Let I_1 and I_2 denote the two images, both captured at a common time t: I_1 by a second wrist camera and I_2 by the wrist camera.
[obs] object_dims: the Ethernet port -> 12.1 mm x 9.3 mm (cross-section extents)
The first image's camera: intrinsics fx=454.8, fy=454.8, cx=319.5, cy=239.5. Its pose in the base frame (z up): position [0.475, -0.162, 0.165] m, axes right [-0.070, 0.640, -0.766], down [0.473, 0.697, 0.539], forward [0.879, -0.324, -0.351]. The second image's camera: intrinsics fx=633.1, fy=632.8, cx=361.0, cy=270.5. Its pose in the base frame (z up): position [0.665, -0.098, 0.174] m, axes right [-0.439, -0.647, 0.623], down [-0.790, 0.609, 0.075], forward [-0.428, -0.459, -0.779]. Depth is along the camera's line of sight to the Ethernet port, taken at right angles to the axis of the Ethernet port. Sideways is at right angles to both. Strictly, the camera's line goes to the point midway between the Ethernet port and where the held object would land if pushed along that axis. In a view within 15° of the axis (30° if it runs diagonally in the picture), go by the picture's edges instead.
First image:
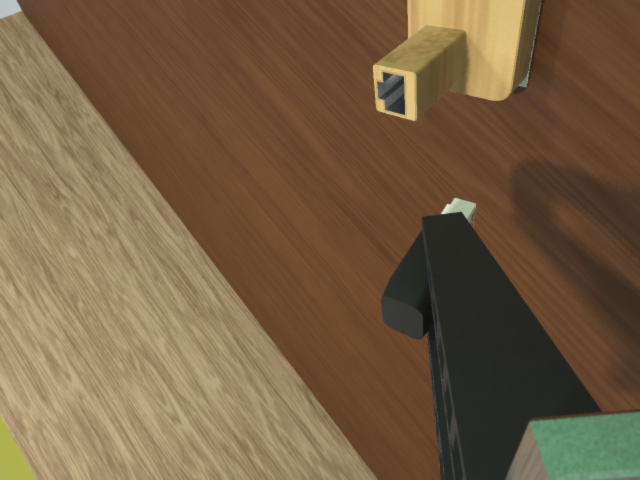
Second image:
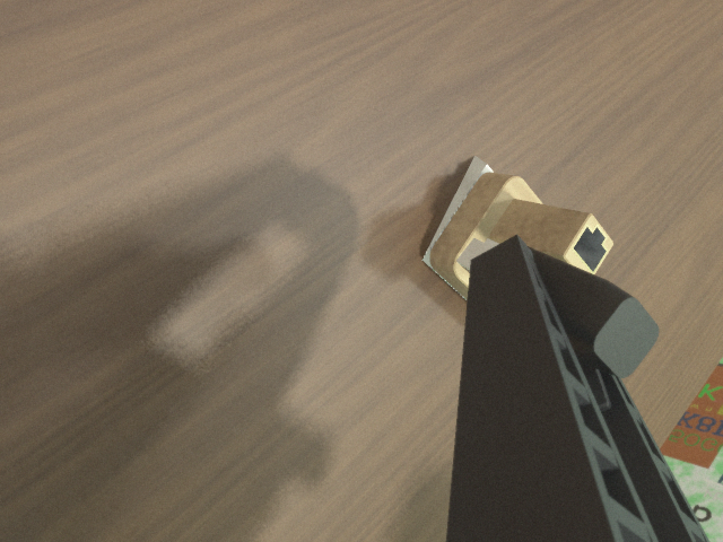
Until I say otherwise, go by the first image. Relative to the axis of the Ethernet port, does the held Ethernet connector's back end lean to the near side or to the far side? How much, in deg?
3° to the near side
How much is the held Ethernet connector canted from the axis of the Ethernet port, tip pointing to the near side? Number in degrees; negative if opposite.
-3
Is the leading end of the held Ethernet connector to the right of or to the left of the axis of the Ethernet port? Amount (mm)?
40.1 mm right
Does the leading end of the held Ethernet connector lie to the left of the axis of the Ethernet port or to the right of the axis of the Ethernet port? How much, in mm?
40.1 mm right
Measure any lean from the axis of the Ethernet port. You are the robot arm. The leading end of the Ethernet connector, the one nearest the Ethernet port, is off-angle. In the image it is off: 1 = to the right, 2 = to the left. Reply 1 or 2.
2
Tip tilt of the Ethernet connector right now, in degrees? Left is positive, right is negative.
+6°
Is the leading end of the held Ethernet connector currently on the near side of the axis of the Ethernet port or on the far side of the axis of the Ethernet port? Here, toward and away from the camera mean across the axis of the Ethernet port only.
far side
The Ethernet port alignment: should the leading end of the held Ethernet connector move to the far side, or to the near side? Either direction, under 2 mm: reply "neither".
near side
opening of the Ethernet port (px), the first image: (394, 93)
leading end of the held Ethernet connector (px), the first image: (464, 214)
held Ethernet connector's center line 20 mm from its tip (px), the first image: (437, 258)
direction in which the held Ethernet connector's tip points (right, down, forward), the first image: [0.54, -0.66, 0.51]
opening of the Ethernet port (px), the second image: (590, 249)
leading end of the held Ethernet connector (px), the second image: (478, 262)
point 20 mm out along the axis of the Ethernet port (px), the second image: (657, 266)
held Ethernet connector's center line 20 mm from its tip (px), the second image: (537, 293)
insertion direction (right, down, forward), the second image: [-0.53, -0.23, 0.82]
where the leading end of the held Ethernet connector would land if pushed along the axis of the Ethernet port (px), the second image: (471, 260)
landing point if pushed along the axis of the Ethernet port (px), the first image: (468, 209)
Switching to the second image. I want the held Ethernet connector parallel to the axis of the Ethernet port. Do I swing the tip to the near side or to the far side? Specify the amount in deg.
3° to the near side
